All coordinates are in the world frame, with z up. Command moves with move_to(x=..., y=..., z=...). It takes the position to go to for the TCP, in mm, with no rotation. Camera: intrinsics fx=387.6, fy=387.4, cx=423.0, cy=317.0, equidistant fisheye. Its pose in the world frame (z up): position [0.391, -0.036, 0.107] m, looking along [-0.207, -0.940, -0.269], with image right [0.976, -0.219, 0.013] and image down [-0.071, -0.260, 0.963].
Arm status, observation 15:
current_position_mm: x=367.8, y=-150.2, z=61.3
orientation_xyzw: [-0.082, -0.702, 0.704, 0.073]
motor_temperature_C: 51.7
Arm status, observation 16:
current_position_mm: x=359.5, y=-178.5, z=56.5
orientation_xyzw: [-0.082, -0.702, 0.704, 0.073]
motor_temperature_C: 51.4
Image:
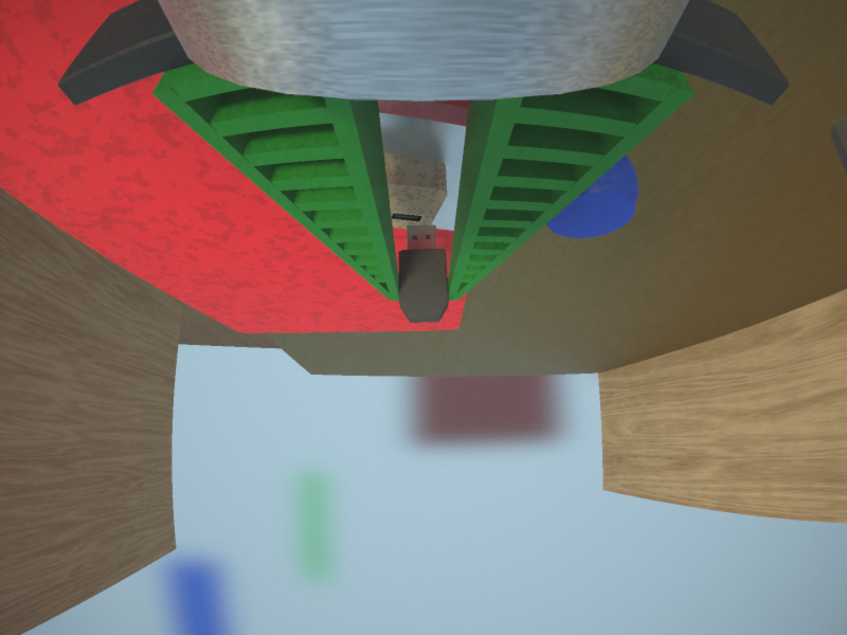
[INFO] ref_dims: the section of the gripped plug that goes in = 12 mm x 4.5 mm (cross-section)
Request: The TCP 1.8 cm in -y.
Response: move_to(x=359.5, y=-196.5, z=56.5)
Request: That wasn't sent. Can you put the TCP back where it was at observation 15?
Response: move_to(x=367.8, y=-150.2, z=61.3)
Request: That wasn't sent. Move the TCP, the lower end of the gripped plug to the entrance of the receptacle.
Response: move_to(x=353.4, y=-178.4, z=50.8)
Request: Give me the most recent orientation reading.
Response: [-0.082, -0.702, 0.704, 0.073]
